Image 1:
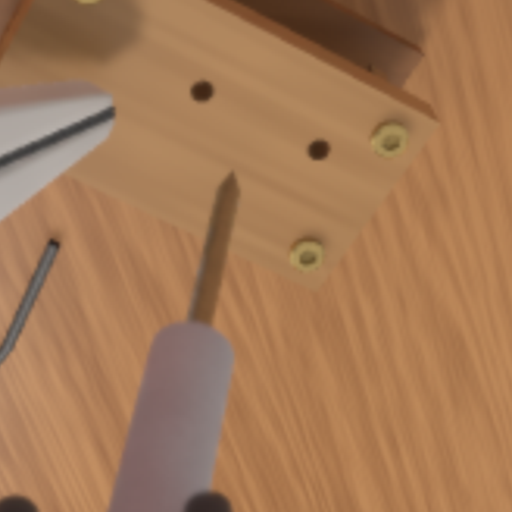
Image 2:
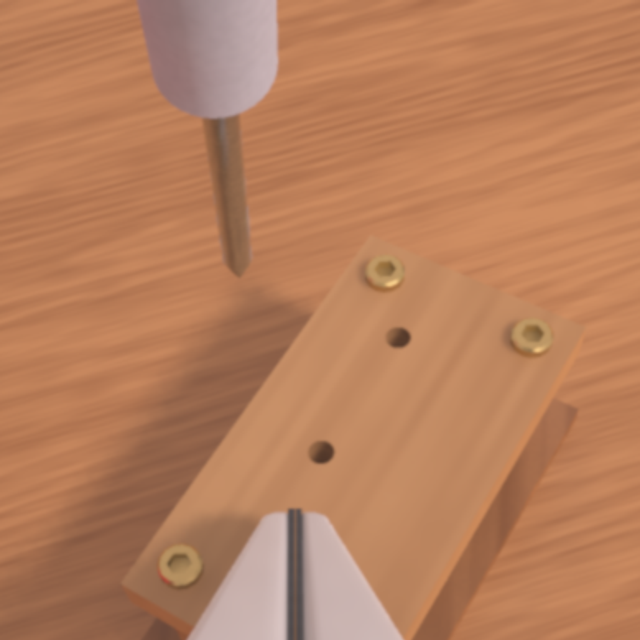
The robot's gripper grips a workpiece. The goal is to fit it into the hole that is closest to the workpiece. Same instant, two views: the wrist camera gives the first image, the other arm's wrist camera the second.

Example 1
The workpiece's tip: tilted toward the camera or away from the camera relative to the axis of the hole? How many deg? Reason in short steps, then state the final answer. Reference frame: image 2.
Tip at (239, 275)
30 mm back along its center line: (219, 102)
If it were straight, that would be at (192, 29)
The difference has a component of 66.9 px toward the camera
At about 9.51 px/mm, that's 66.9 / 9.51 = 7.0 mm
Its rear end leans asin(7.0 / 30) = 13° that way, so its tip points away from the camera
Final answer: Away, 13 degrees

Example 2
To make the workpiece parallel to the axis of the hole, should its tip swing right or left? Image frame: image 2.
Right

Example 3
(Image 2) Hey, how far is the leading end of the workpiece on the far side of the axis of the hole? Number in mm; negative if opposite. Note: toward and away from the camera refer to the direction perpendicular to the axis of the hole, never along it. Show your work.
Image 2: tip at (239, 275), hole at (321, 452)
Image 1: tip at (232, 172), hole at (202, 91)
Let g be the gap along the axis, d the offset away from image 2's camera, and s the offset to the right in image 2
s ≈ -6.2 mm
In image 2 it looks 18.5 mm out along the axis: 0.48 g + 0.88 d + 0.04 s = 18.5
In image 1 it looks 1.5 mm across the axis (right is positive): 1.0 d - 0.05 s = 1.5
Solving: g = 36.9 mm, d = 1.2 mm
Final answer: 1.2

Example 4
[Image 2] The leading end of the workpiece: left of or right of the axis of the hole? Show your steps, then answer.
Tip at (239, 275), hole at (321, 452)
Gap along the axis ≈ 36.9 mm
Pushed straight in, it lands at (272, 451)
Its miss has a component of 47.6 px left
Scale that way ≈ 7.68 px/mm
Offset = 47.6 / 7.68 = 6.2 mm
Final answer: Left
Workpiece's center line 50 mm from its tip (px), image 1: (169, 456)
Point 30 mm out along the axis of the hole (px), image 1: (223, 191)
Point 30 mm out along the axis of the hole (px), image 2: (306, 316)
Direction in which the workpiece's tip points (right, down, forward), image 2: [0.00, 0.24, 0.97]
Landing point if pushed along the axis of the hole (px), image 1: (204, 50)

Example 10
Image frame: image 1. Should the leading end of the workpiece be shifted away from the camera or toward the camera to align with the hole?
Away

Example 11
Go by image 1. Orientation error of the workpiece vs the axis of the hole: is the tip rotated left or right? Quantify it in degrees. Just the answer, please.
Right, 14 degrees

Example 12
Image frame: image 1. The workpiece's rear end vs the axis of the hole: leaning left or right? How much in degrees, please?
Left, 14 degrees
